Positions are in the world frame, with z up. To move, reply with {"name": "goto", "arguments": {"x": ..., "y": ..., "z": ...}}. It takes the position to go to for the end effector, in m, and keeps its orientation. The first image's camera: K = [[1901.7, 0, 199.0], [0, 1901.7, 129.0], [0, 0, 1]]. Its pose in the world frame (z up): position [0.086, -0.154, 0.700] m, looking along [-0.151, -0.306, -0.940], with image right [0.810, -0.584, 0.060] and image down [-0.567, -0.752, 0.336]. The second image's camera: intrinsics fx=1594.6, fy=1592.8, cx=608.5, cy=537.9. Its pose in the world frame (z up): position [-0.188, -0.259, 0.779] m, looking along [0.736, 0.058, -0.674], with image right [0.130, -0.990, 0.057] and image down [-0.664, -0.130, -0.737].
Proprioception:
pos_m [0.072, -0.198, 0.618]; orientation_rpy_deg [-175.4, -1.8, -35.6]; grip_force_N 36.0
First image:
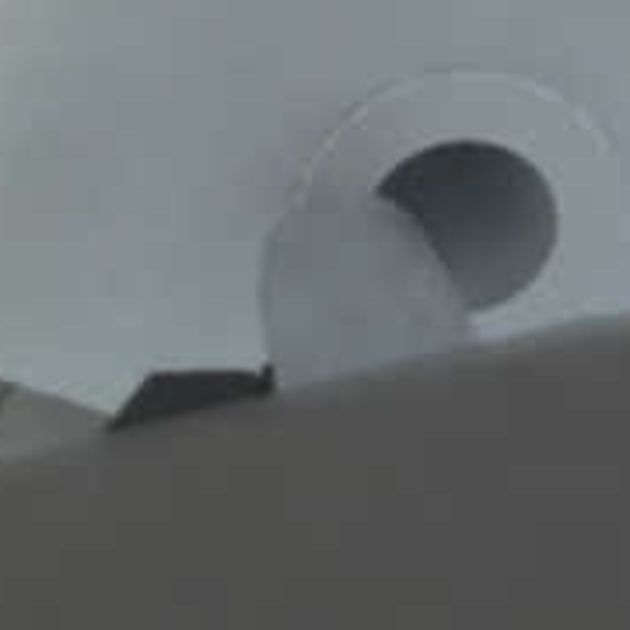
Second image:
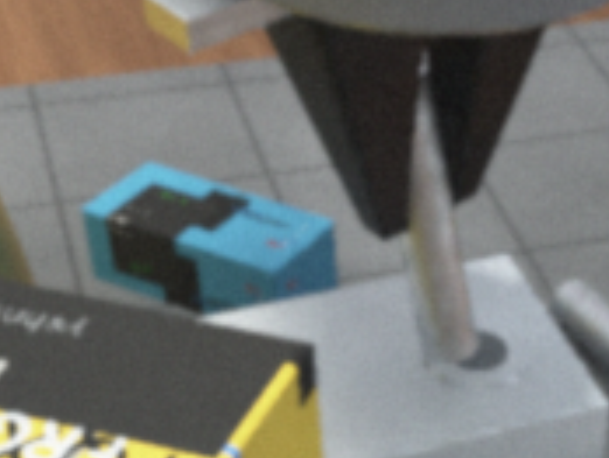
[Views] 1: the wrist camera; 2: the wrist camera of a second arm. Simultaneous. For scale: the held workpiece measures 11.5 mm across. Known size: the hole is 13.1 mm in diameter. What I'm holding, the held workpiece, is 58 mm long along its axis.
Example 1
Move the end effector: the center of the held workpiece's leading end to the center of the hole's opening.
{"name": "goto", "arguments": {"x": 0.079, "y": -0.202, "z": 0.613}}
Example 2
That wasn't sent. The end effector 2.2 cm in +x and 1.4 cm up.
{"name": "goto", "arguments": {"x": 0.094, "y": -0.198, "z": 0.632}}
